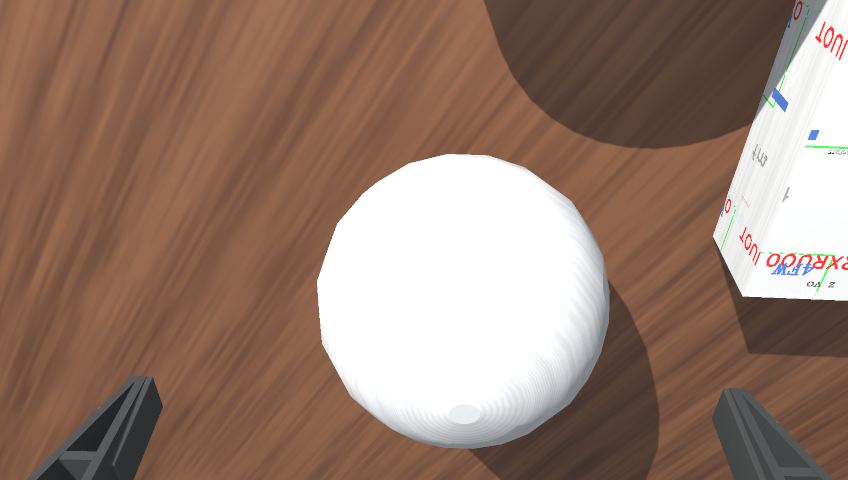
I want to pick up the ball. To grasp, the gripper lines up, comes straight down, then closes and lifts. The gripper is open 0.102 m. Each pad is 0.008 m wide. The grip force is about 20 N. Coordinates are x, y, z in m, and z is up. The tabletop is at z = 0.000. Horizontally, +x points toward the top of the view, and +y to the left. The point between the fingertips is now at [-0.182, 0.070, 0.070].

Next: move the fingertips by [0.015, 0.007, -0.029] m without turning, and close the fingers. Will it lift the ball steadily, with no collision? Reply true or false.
false

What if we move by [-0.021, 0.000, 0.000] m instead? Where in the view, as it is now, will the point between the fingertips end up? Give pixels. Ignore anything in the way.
[434, 466]

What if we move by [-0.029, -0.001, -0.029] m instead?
[441, 384]

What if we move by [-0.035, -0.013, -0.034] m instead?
[485, 383]

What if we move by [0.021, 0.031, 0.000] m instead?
[251, 308]
